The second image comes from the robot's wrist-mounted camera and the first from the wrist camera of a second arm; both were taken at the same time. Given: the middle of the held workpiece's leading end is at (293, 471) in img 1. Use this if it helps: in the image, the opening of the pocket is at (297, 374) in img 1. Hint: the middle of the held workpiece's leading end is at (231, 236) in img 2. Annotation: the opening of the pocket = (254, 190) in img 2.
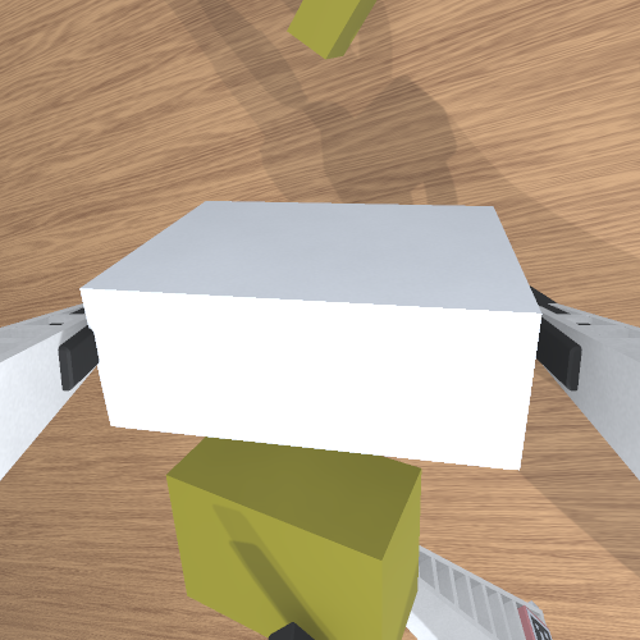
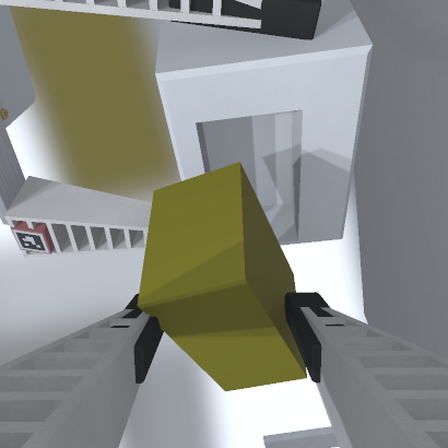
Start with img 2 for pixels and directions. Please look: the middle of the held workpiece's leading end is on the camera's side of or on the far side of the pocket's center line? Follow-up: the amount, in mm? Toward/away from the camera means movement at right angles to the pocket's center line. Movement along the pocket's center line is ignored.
0.1 mm to the far side
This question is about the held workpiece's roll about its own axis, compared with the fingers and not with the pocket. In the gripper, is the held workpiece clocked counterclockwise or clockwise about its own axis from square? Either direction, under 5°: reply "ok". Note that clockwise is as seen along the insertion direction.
Counterclockwise
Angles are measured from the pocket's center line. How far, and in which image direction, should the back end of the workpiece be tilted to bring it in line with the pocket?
2.0° to the right
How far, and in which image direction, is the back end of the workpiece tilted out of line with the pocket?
2.0° to the left
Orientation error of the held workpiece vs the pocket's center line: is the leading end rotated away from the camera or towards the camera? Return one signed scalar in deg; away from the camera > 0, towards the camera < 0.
0.8
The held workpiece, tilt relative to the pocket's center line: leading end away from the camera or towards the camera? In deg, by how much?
0.8° away
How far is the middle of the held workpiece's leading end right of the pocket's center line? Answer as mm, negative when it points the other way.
-10.0
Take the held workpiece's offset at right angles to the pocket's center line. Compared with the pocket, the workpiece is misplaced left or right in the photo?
Left
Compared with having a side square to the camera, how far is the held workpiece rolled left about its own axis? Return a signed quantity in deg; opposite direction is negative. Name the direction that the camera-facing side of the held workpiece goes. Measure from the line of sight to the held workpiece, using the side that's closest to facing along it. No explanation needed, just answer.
20.9
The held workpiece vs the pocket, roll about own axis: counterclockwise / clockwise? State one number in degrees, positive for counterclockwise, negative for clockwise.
16.1
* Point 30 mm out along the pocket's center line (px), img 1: (302, 465)
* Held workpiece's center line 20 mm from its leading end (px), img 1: (297, 531)
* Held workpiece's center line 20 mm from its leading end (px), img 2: (232, 282)
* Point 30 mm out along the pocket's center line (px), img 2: (261, 250)
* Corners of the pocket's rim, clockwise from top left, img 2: (195, 122), (302, 109), (298, 240), (218, 248)
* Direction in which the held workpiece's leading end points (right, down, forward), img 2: [0.00, -0.78, 0.63]
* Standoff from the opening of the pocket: 22.5 mm
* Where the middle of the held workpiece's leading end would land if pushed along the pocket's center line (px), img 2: (228, 193)
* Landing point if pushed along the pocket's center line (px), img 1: (288, 398)
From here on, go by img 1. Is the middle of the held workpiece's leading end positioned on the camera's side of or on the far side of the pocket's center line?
Camera's side
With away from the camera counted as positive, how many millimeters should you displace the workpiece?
9.6 mm
